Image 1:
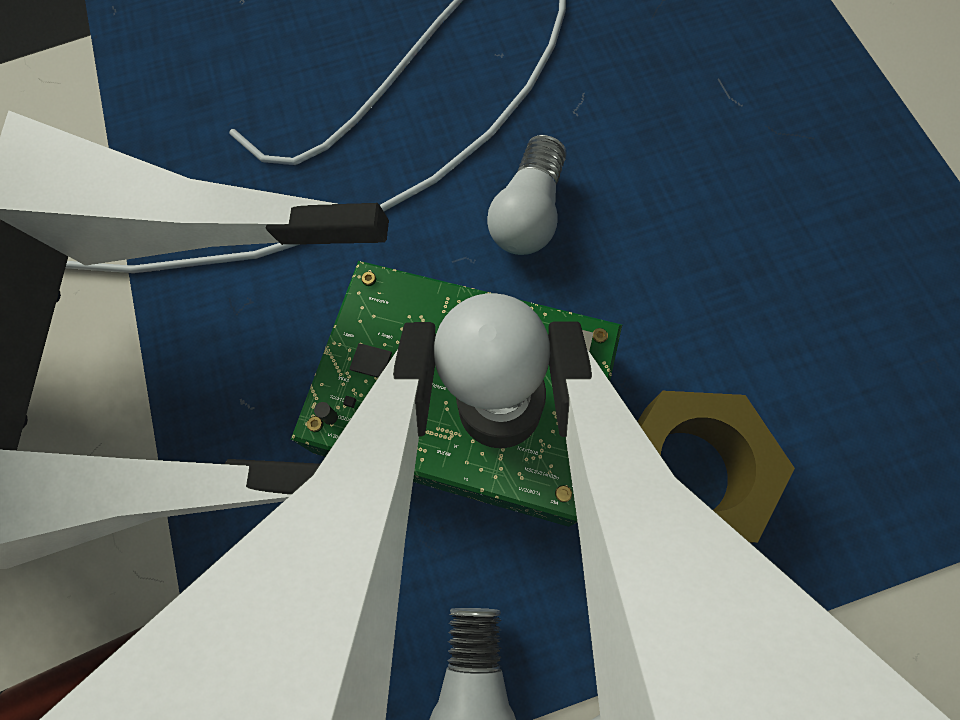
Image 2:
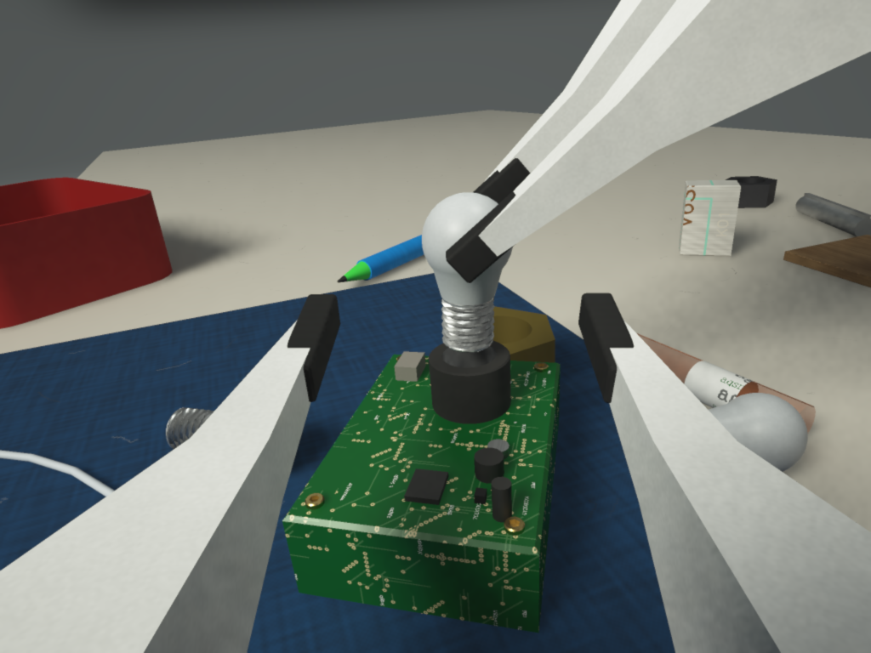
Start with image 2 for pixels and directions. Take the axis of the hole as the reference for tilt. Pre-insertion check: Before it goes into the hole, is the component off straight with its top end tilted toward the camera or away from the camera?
Its top end is tilted 4° toward the camera.

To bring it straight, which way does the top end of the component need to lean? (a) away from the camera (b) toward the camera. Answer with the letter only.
a

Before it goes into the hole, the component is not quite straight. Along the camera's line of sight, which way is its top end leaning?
Toward the camera

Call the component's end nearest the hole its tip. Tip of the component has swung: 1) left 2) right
1

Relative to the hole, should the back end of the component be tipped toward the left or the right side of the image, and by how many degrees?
Toward the left side, 2 degrees

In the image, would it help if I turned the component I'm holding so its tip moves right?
Yes
